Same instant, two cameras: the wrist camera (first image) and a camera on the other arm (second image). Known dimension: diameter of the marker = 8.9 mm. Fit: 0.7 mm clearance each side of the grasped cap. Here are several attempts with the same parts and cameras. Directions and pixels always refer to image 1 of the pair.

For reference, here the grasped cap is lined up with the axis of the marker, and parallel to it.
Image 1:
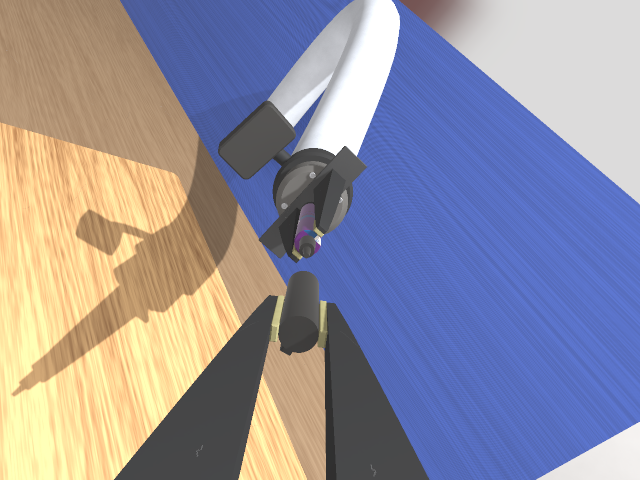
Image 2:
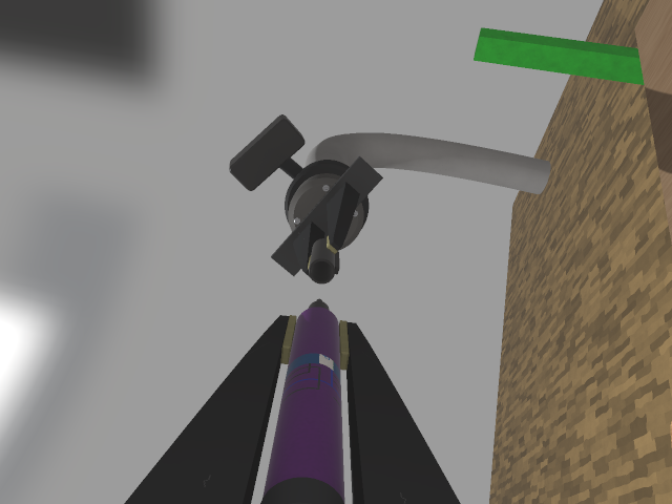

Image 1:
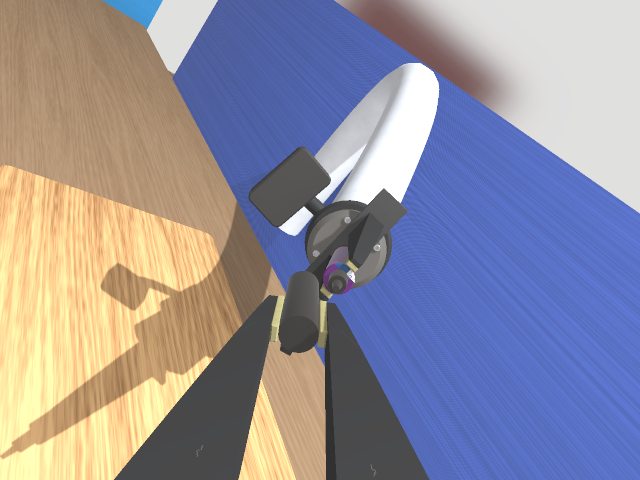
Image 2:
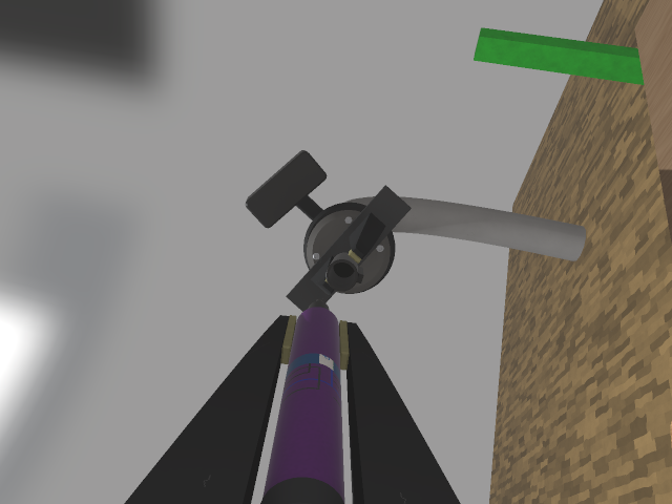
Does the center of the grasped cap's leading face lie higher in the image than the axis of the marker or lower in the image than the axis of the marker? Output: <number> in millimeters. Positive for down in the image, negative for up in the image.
-1.8
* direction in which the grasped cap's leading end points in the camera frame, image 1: [0.00, -0.26, 0.97]

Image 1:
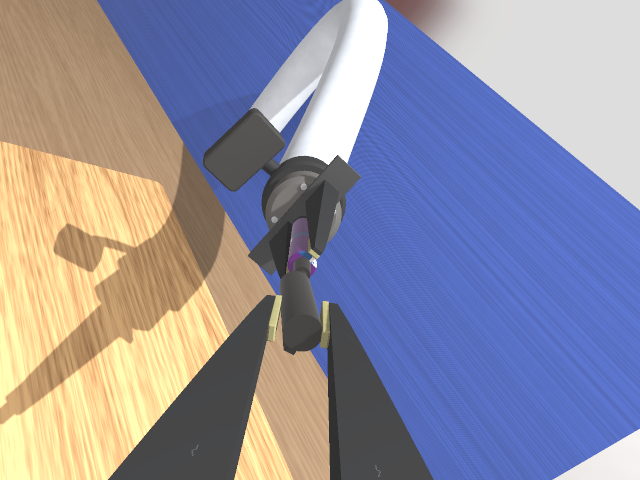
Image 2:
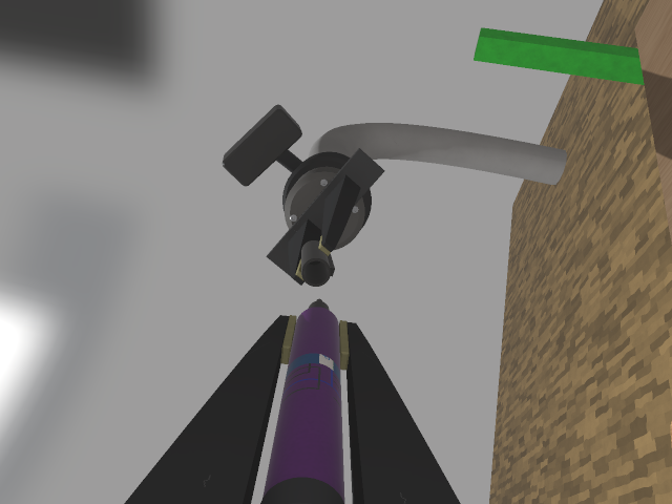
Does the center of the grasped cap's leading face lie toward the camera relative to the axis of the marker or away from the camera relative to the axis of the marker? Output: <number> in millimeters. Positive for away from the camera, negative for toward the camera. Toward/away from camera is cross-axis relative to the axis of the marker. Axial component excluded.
-5.6
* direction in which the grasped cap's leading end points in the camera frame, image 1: [-0.11, -0.25, 0.96]

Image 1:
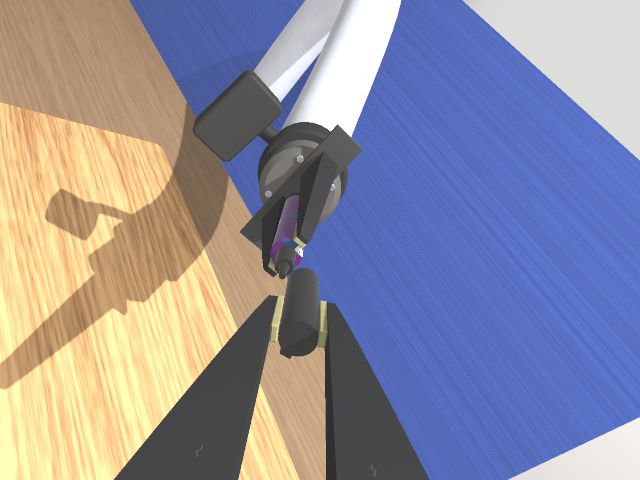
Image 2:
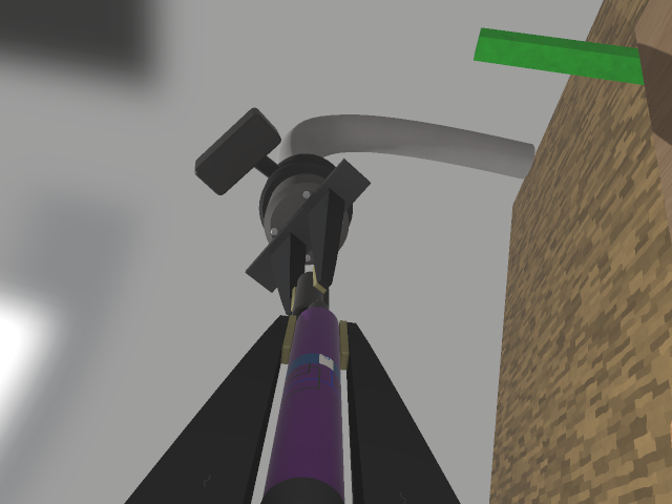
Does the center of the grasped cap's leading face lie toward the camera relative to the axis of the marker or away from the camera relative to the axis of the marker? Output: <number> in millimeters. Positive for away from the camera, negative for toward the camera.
+1.1
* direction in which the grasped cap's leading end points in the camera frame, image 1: [0.00, -0.32, 0.95]
